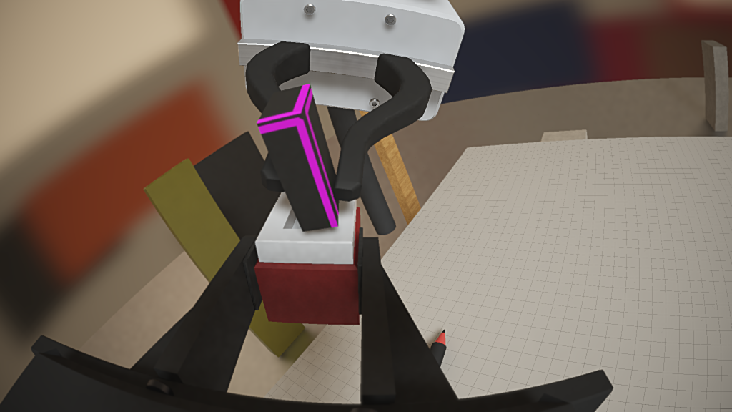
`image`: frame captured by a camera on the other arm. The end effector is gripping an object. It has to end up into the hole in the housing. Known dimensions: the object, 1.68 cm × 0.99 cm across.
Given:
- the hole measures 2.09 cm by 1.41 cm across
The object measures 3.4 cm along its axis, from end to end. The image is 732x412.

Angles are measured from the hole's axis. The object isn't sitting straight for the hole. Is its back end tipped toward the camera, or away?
Toward
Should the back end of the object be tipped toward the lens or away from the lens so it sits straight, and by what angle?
Away from the lens, 13°
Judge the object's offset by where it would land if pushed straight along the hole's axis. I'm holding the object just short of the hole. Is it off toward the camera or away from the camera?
It's off toward the camera.
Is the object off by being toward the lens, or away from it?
Toward the lens, 9 mm.
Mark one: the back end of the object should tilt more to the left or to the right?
right
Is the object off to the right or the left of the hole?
It's off to the right.
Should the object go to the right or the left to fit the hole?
It should go to the left.
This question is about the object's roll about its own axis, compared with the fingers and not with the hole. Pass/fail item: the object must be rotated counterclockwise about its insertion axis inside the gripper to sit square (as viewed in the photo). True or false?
False
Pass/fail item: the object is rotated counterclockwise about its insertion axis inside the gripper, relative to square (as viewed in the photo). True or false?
True
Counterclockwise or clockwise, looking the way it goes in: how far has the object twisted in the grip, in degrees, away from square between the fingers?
counterclockwise, 5 degrees
